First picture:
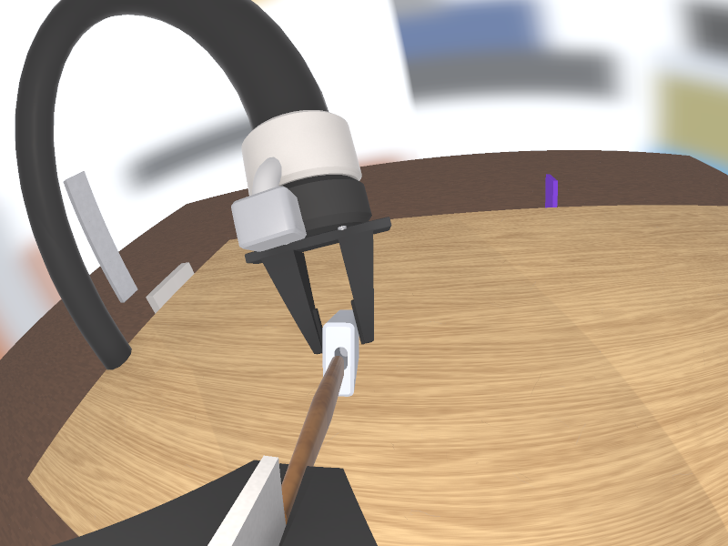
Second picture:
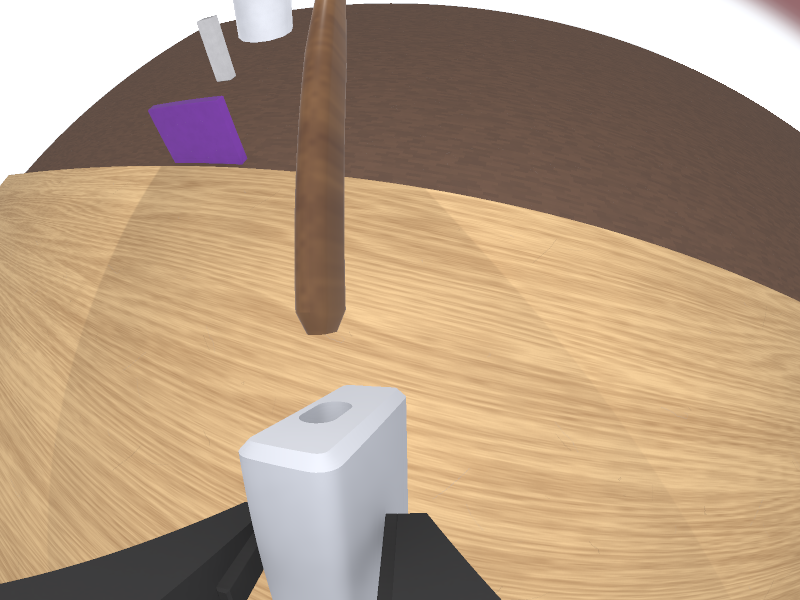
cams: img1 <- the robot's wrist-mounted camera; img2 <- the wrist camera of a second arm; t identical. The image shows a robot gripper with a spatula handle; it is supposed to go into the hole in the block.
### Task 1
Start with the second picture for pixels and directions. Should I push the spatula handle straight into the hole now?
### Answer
Yes. It's lined up and straight, so guide it straight in.
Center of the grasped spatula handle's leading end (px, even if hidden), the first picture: [338, 365]
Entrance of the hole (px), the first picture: [340, 358]
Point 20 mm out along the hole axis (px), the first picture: [337, 368]
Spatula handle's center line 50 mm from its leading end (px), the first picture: [325, 401]
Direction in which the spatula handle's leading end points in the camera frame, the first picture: [0.03, 0.01, 1.00]
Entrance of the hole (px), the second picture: [326, 411]
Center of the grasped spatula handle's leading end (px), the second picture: [322, 332]
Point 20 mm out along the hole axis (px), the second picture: [321, 305]
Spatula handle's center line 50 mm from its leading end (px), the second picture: [324, 86]
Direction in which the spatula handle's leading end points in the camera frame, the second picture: [0.02, 1.00, 0.02]
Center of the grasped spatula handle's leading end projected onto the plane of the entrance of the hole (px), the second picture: [326, 411]
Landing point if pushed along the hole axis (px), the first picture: [340, 358]
